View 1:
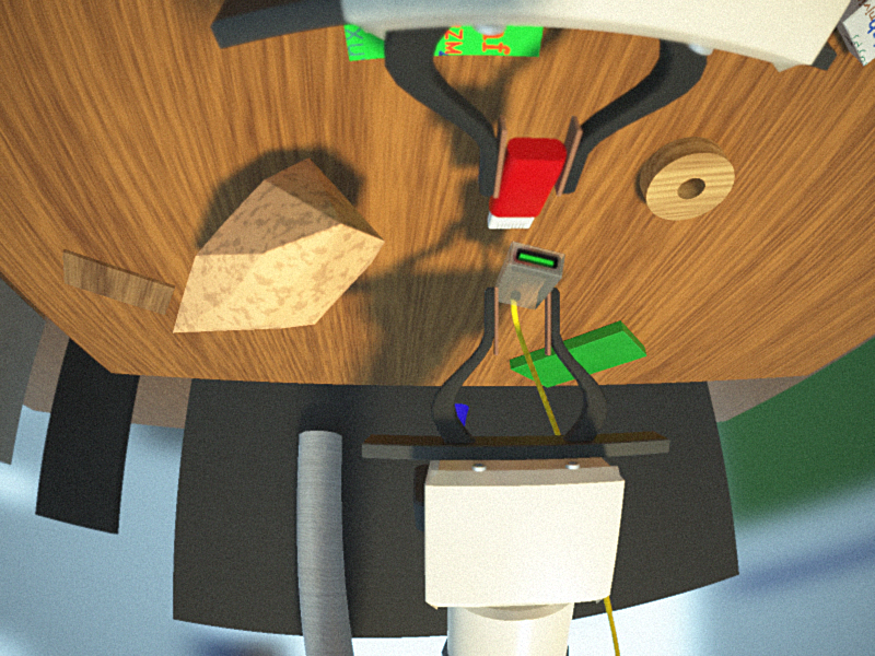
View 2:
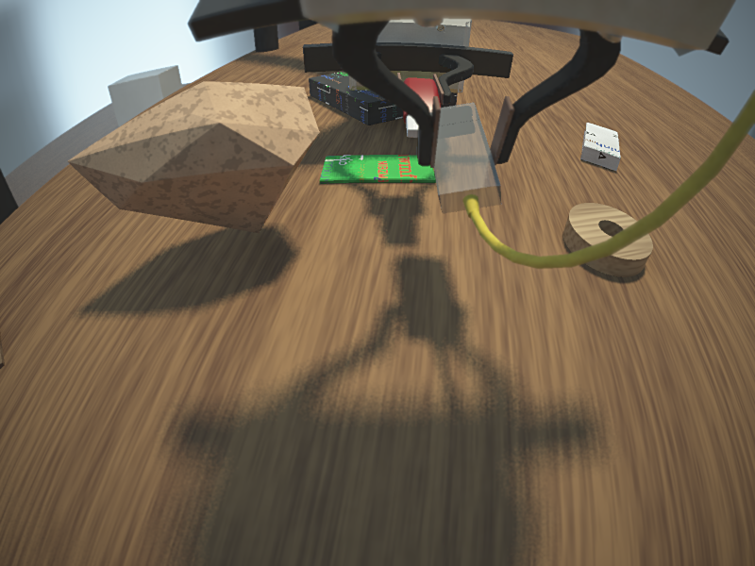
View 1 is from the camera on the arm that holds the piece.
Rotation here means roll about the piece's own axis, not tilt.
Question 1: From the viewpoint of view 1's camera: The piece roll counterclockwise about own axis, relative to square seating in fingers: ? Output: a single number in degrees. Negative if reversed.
0
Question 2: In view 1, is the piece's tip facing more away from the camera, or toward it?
Away
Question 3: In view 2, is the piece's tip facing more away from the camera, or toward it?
Toward
